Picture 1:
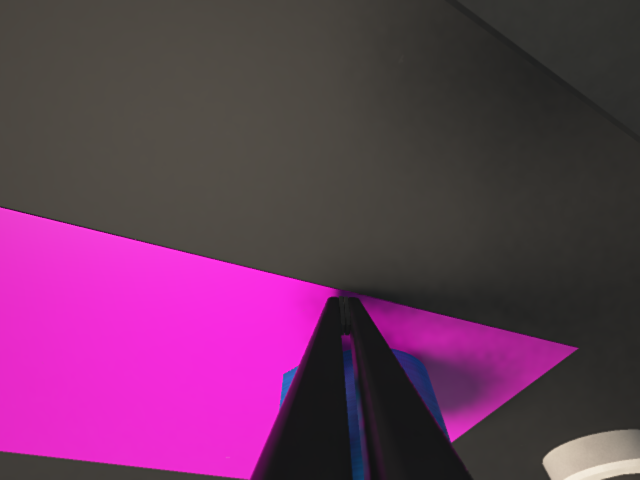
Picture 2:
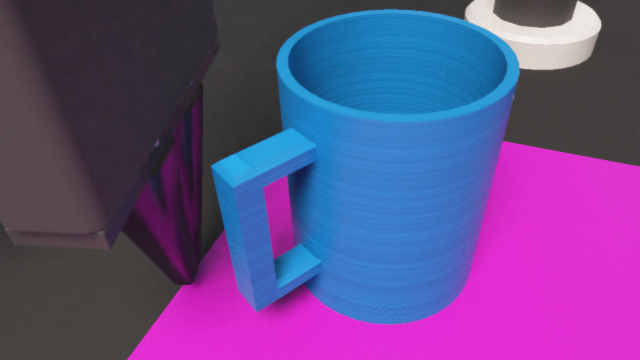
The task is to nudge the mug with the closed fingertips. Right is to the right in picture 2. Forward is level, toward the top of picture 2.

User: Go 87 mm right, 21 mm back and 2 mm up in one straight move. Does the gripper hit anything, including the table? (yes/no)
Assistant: yes
